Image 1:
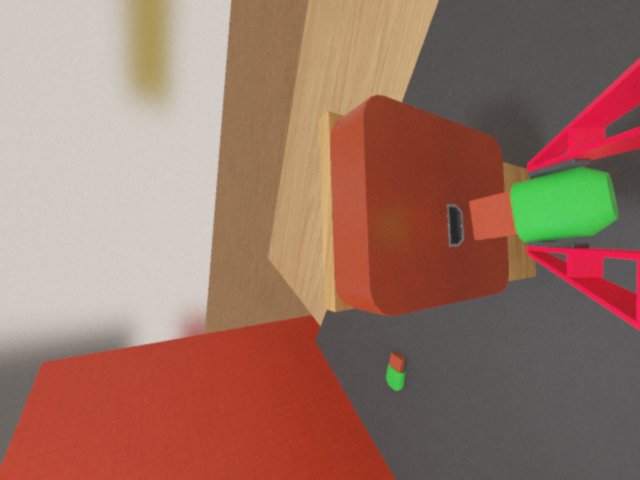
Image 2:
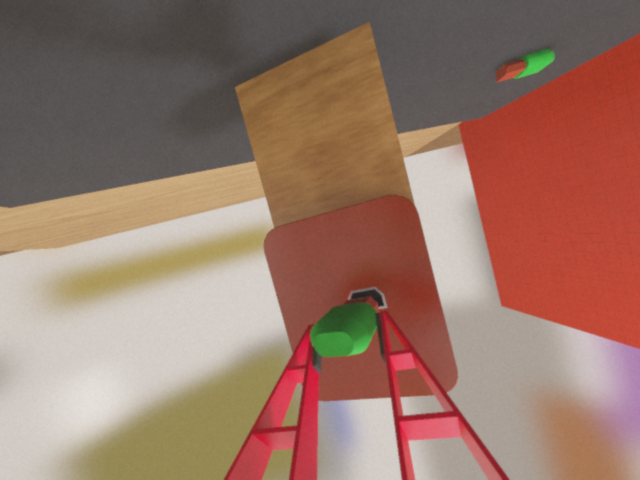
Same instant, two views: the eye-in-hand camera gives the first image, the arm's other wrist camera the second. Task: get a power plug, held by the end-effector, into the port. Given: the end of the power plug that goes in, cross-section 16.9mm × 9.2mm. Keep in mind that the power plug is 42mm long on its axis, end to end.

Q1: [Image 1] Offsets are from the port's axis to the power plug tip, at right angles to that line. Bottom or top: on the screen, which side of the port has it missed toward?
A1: top
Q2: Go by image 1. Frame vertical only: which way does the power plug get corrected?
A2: Toward the bottom
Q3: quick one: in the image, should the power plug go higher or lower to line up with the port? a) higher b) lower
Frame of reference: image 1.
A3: b
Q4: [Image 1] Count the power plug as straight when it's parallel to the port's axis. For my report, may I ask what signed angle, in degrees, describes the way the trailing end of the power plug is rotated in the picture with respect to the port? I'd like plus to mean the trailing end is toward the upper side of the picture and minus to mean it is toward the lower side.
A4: +5°
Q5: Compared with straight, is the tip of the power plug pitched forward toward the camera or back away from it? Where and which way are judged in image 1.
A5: The tip is pitched forward toward the camera.
